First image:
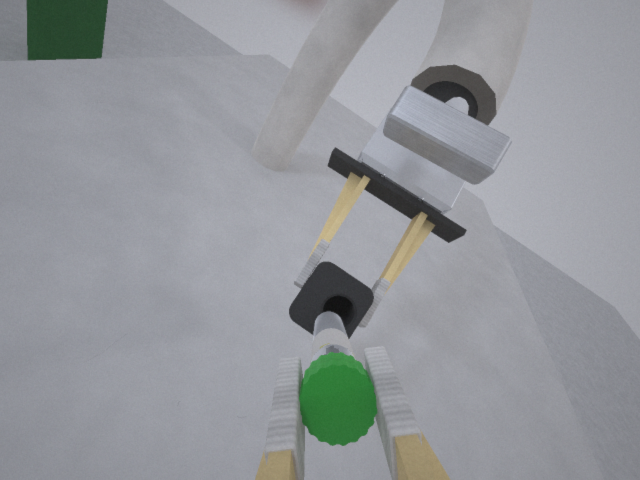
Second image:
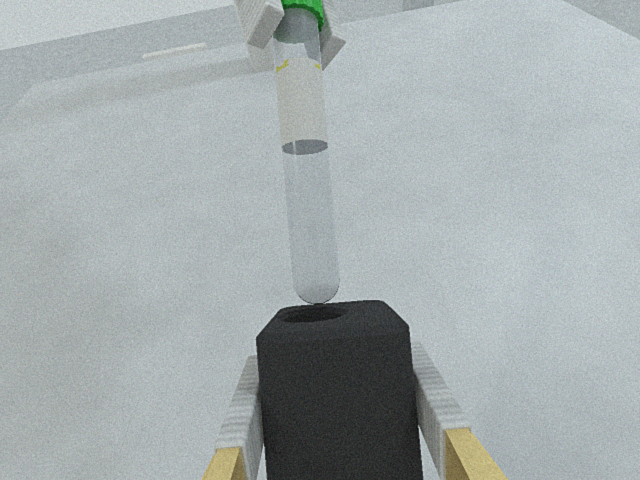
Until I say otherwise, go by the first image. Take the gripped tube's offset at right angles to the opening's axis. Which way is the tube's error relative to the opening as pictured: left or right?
Left
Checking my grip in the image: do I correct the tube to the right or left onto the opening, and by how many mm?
Right, 6.7 mm
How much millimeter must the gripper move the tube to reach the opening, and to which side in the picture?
6.7 mm to the right
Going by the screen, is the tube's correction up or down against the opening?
The correction is up on the screen.
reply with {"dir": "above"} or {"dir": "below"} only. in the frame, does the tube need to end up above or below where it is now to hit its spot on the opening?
{"dir": "above"}
